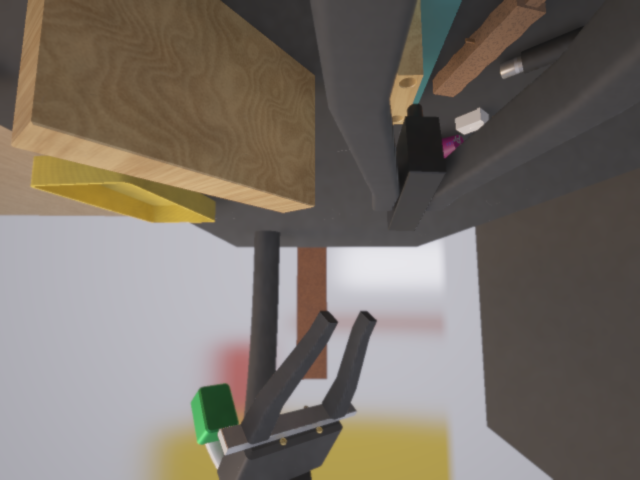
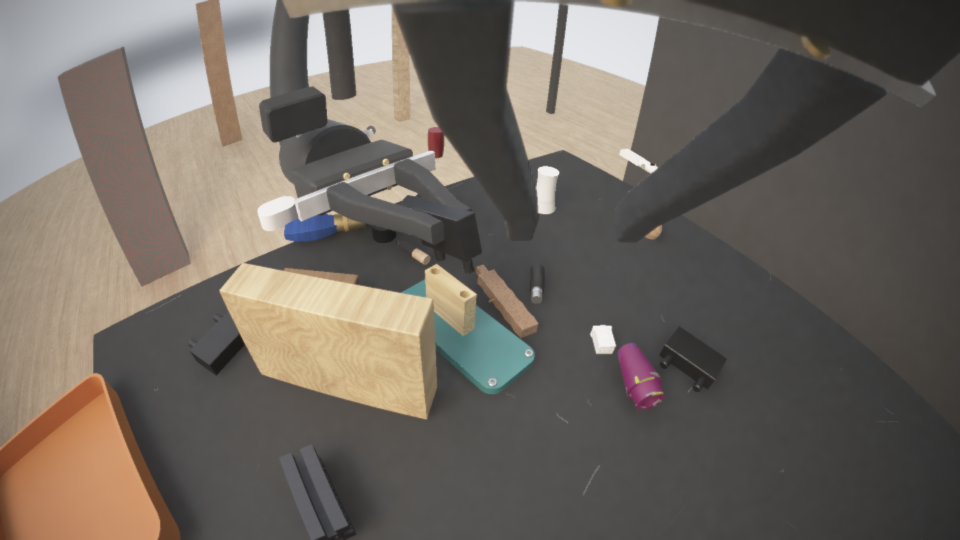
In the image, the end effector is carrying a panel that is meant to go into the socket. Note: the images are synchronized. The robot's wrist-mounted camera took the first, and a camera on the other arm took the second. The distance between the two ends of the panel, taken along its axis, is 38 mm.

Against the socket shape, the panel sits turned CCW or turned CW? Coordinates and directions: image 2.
CW
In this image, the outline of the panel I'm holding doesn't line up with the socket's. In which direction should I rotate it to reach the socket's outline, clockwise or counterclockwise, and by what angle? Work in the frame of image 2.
Counterclockwise, 2°.
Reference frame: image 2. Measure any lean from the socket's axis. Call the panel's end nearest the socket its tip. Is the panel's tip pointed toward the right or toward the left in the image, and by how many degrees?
Toward the right, 12°
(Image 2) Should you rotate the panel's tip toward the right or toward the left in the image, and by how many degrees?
Toward the left, 12°
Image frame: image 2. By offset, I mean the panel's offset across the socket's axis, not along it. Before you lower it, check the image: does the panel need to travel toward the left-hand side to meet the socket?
Yes
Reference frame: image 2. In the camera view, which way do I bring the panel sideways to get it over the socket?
To the left
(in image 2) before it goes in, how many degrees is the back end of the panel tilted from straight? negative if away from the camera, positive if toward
-12°
